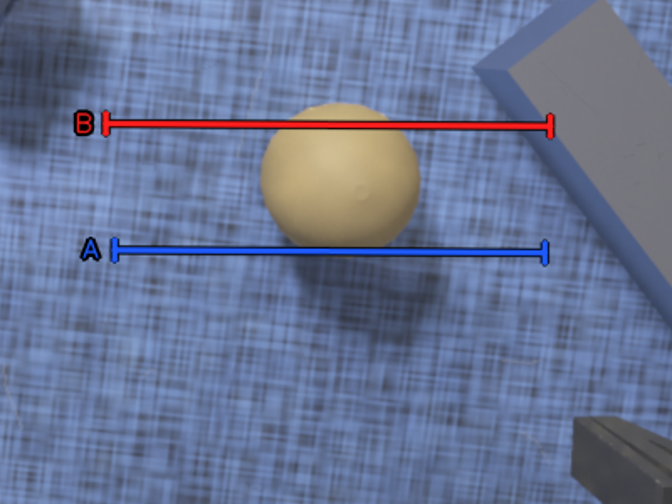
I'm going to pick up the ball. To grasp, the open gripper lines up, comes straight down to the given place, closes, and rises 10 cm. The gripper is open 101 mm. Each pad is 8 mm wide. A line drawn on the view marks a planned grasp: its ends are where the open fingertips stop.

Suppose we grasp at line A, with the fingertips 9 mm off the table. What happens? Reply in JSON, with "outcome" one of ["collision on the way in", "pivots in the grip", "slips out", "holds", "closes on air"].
{"outcome": "slips out"}
